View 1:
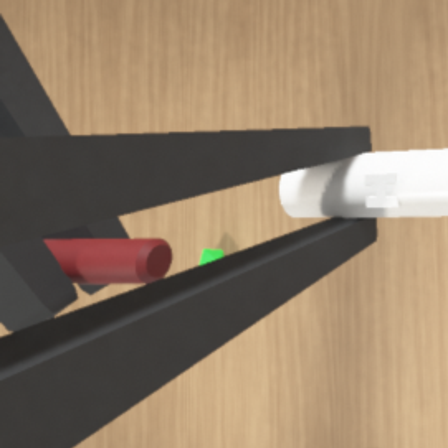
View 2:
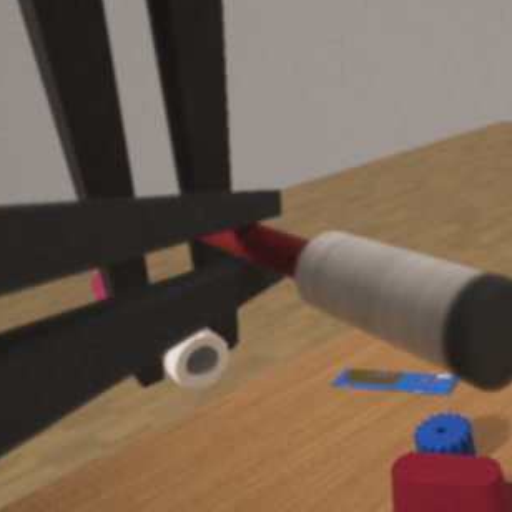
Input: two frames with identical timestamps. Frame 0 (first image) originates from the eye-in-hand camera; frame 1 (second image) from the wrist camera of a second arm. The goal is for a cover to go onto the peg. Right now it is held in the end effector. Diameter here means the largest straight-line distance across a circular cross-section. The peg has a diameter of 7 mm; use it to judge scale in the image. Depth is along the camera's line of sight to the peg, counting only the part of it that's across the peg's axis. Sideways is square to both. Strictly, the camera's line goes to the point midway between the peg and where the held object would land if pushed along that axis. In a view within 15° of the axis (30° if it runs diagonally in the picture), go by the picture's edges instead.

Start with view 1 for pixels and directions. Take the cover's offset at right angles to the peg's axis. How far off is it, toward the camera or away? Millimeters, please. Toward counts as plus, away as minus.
-29 mm
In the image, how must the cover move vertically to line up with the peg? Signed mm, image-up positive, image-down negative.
-12 mm
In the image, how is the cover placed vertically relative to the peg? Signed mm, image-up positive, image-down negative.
+12 mm
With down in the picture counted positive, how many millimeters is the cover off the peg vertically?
-12 mm
